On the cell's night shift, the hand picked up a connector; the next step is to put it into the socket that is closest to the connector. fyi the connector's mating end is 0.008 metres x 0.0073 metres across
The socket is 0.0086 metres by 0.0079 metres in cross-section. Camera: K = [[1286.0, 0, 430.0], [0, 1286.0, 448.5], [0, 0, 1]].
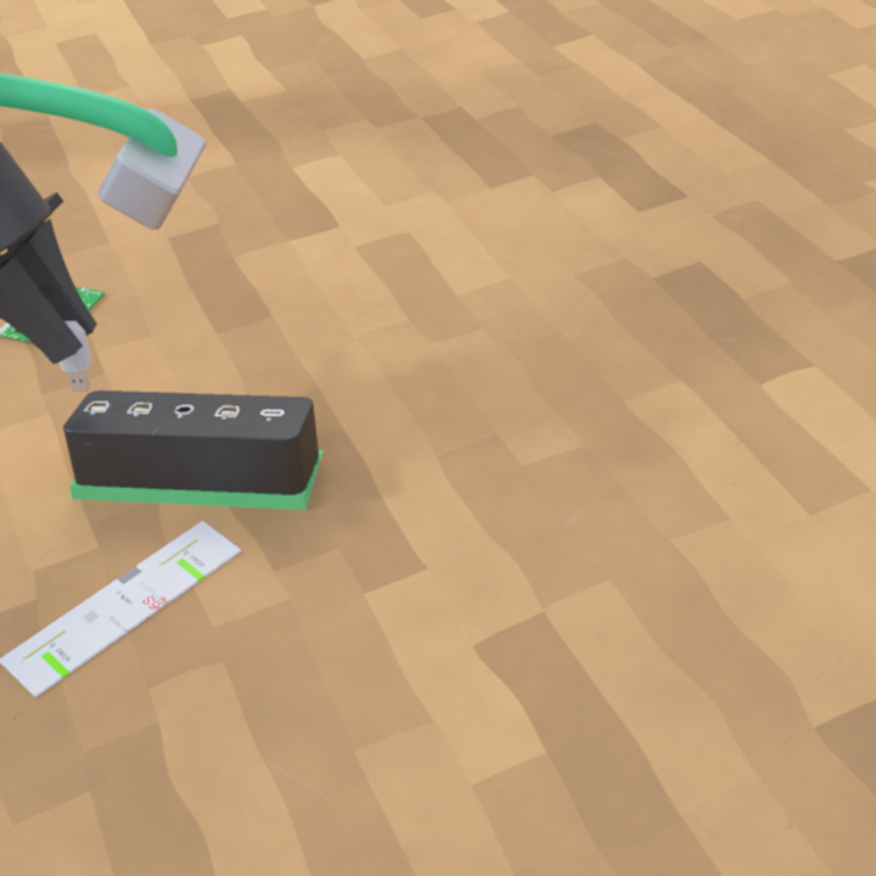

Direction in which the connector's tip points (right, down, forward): [0.07, 0.83, 0.55]

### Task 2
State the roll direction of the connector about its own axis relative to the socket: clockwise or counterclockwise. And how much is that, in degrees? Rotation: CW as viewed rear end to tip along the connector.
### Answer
Can't tell exactly from this view: probably between 12.0° clockwise and 22.0° counterclockwise. A closer look or another angle would help.

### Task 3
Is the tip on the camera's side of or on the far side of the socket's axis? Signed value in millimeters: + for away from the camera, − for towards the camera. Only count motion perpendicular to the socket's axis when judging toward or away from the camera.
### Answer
-2

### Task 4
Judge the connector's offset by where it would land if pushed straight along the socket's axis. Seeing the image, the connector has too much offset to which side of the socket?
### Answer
The left
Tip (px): [82, 387]
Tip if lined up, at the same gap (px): [92, 383]
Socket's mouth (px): [97, 406]

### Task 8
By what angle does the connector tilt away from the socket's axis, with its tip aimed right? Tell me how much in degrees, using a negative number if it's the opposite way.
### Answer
1.8
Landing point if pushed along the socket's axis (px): [87, 410]
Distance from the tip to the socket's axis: 6 mm
